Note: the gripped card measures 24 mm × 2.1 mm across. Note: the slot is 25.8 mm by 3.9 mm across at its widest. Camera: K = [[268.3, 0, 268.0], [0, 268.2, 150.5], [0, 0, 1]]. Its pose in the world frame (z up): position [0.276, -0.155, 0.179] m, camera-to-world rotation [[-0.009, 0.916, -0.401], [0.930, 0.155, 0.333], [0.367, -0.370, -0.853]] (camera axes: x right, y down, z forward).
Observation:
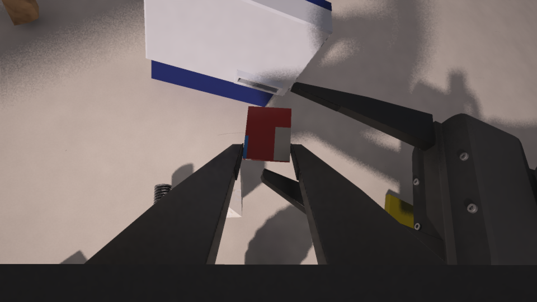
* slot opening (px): (258, 85)
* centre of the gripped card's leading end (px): (269, 108)
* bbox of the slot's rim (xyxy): [237, 78, 278, 92]
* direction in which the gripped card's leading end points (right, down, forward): [0.06, -0.90, 0.43]
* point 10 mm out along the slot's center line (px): (257, 99)
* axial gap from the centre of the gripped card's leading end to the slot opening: 21.2 mm
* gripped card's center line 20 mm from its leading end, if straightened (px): (268, 140)
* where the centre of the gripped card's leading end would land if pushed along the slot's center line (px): (271, 77)

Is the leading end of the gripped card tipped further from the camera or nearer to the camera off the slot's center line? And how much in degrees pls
1 degree further

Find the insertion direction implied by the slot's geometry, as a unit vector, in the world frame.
[-1.00, 0.04, 0.00]

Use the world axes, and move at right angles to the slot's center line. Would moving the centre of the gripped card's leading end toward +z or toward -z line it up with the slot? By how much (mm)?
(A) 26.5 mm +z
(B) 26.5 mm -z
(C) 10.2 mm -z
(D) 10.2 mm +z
C

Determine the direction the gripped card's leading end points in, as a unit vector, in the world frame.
[-1.00, 0.06, -0.01]

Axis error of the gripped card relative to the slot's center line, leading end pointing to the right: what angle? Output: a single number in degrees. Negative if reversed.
1

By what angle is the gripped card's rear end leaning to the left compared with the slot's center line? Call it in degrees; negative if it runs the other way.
1

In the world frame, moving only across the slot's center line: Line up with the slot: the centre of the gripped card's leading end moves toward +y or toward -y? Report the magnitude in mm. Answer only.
4.5 mm -y

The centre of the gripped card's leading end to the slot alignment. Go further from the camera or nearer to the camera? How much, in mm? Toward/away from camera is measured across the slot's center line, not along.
8.2 mm further

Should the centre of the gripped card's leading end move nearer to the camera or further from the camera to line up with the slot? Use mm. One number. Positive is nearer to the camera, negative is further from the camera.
-8.2

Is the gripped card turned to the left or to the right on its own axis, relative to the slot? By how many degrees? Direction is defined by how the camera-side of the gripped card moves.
21 degrees left

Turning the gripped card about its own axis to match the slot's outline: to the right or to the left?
right

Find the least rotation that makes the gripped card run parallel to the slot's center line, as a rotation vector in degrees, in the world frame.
[0, 1, 1]
